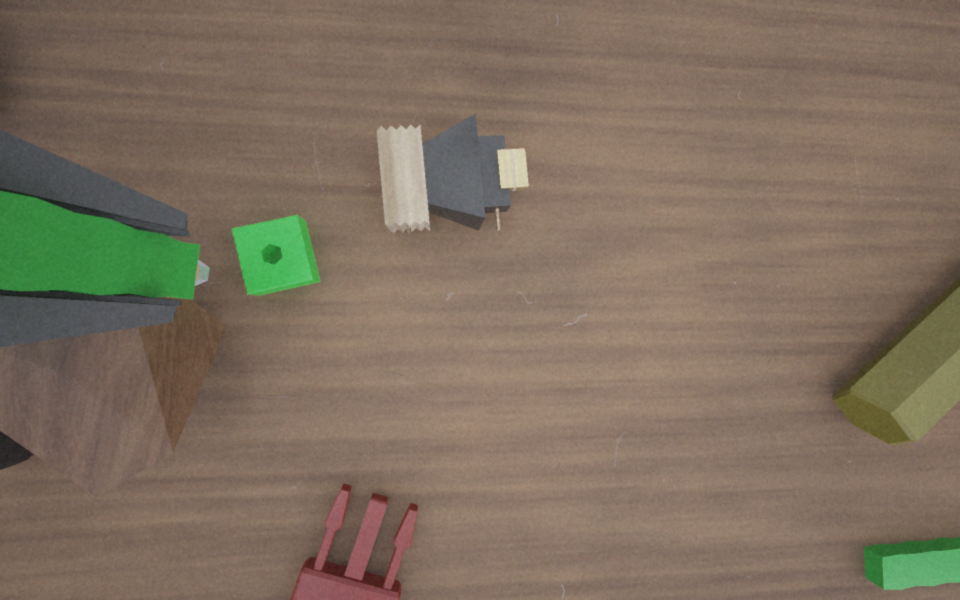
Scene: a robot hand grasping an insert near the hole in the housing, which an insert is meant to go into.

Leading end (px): (197, 272)
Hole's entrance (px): (272, 254)
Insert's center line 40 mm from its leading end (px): (44, 248)
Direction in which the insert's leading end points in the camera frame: [-0.11, 0.03, 0.99]
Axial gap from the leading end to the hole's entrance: 27.7 mm
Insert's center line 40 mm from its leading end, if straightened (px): (44, 248)
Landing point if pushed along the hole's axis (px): (247, 281)
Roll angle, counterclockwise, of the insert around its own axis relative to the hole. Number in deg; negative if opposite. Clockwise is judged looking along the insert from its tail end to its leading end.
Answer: -20
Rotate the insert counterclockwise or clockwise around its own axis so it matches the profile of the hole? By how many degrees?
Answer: Counterclockwise, 20 deg
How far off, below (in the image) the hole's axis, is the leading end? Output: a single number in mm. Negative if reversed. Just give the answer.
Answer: 9.7
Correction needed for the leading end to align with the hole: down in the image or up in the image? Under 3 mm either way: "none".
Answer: Up
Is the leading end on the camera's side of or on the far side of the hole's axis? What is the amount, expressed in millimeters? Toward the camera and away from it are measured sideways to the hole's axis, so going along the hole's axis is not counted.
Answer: Far side, 4.7 mm
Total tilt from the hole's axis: 0 deg
